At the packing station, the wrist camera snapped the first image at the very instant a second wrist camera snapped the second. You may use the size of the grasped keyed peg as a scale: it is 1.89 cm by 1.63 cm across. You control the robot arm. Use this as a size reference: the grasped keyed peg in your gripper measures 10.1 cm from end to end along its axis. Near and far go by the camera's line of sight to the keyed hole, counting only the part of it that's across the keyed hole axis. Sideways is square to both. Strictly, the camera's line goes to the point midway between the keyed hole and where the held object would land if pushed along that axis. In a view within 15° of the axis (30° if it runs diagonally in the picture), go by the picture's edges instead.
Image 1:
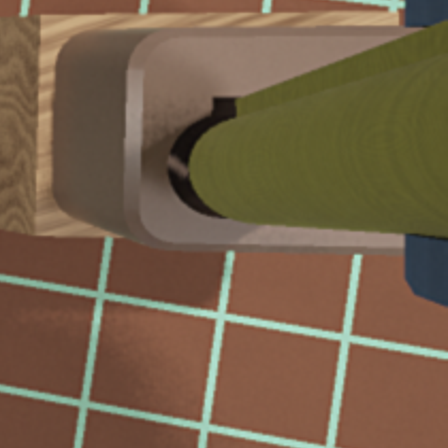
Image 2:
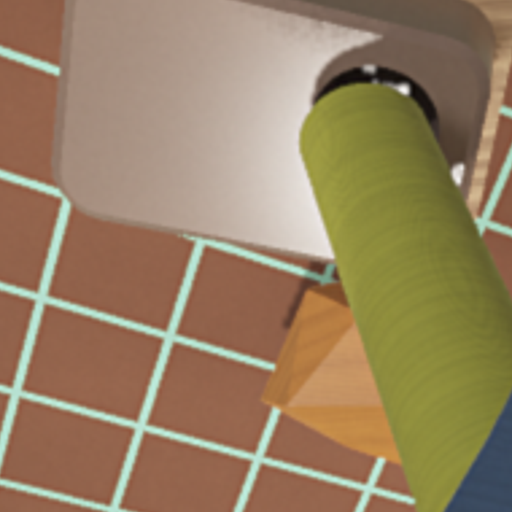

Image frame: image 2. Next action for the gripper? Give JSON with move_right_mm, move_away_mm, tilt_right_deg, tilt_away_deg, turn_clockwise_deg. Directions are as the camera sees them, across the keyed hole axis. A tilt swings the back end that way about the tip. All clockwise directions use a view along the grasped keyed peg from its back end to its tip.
{"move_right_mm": 1.0, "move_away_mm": -0.2, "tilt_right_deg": -20, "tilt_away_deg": -6, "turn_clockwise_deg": 0}

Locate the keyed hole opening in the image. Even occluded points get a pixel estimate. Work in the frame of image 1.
x=225, y=166

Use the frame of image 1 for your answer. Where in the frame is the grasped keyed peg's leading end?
x=254, y=170

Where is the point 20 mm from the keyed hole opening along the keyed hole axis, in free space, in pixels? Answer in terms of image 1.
x=318, y=184

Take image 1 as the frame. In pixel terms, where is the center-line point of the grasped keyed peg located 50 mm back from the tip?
x=376, y=156

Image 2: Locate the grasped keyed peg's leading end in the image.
x=363, y=136

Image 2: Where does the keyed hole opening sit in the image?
x=376, y=126

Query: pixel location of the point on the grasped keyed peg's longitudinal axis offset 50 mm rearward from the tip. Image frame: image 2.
x=461, y=380

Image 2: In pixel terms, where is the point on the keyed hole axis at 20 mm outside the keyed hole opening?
x=357, y=177

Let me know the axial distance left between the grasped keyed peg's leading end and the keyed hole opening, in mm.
5.1 mm

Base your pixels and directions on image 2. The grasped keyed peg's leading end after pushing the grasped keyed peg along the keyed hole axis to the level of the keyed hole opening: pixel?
x=368, y=124

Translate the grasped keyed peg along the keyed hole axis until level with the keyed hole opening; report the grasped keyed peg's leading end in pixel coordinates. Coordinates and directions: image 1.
x=233, y=166

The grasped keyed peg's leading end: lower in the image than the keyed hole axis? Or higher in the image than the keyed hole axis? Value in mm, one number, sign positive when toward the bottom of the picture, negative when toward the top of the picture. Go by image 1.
-0.2
